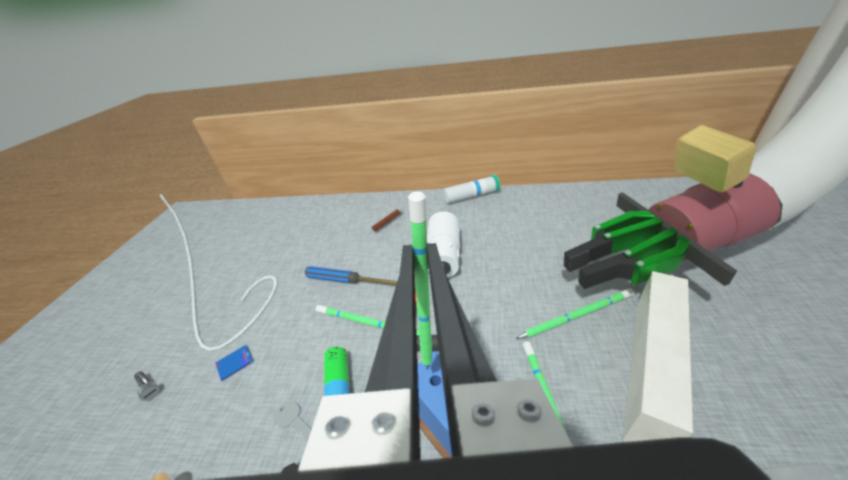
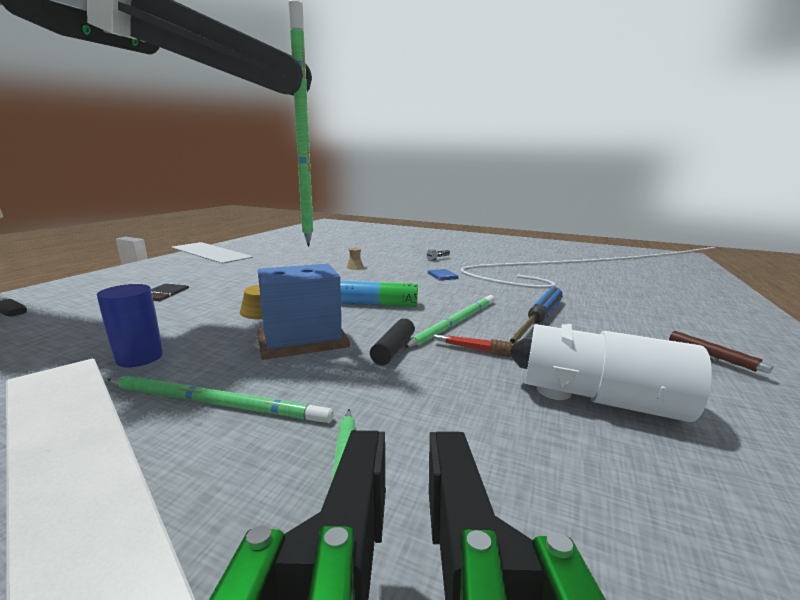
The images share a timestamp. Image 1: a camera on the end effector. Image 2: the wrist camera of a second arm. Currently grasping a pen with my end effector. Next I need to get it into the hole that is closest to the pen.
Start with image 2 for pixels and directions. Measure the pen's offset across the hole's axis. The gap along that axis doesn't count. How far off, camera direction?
3.8 mm too far from the camera.
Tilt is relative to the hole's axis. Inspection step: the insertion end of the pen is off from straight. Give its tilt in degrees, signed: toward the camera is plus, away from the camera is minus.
-4°
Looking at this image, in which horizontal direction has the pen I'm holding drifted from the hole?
To the right.
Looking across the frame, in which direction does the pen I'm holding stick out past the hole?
To the right.
